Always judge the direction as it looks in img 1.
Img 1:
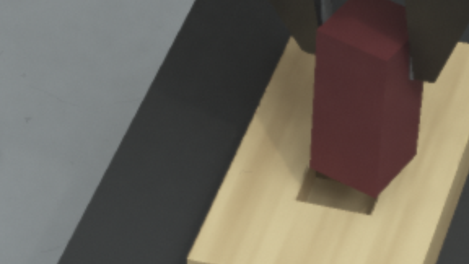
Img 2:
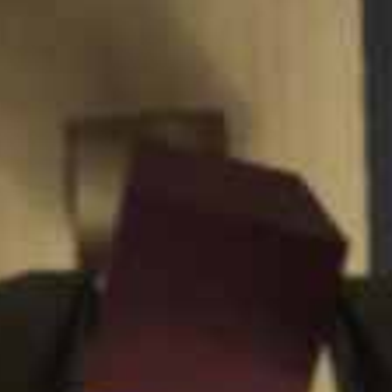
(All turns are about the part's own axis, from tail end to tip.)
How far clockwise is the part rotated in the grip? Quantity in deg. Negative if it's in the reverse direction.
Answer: 13
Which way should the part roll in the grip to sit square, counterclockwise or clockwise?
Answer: counterclockwise
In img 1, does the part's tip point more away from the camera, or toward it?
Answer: away
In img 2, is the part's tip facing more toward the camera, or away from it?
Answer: away
